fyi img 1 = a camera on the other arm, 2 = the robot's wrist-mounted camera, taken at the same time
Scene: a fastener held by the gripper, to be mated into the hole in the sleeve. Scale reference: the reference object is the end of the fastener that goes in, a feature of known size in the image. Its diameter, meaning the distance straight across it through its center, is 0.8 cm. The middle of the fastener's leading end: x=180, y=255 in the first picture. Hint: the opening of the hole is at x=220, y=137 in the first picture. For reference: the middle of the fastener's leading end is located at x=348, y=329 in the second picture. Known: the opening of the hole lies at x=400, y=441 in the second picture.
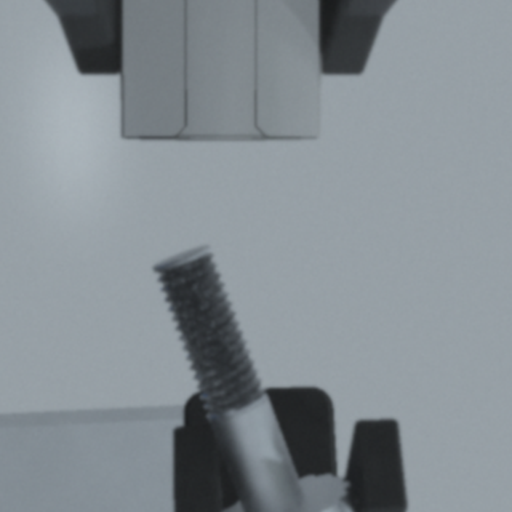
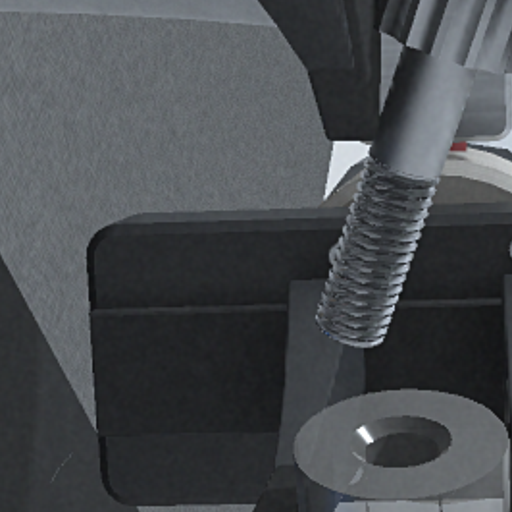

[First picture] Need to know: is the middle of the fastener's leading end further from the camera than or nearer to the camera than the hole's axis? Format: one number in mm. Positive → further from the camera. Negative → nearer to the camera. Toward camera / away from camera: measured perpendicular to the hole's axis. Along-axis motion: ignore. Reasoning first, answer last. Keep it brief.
The first picture: tip at x=180, y=255, hole at x=220, y=137
The second picture: tip at x=348, y=329, hole at x=400, y=441
Let g be the gap along the axis, d the offset away from the first picture's camera, and s the offset to the right in the first picture
s ≈ -4.9 mm
In the first picture it looks 14.4 mm out along the axis: 1.0 g - 0.03 d = 14.4
In the second picture it looks 12.2 mm out along the axis: 0.86 g - 0.5 d - 0.04 s = 12.2
Solving: g = 14.4 mm, d = 0.8 mm
So: 0.8
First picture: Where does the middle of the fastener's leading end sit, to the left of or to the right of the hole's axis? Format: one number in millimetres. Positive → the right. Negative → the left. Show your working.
Tip at x=180, y=255, hole at x=220, y=137
Gap along the axis ≈ 14.4 mm
Pushed straight in, it lands at x=180, y=137
Its miss has a component of 40.3 px to the left
Scale that way ≈ 8.28 px/mm
Offset = 40.3 / 8.28 = 4.9 mm
So: -4.9
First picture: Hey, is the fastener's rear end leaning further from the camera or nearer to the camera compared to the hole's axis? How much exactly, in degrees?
1° nearer
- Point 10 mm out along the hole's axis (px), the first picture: x=220, y=220
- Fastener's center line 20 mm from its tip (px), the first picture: x=237, y=406
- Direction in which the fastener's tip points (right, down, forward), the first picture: [-0.35, -0.93, -0.07]
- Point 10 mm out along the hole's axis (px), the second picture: x=396, y=361
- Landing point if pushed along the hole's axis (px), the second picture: x=356, y=446
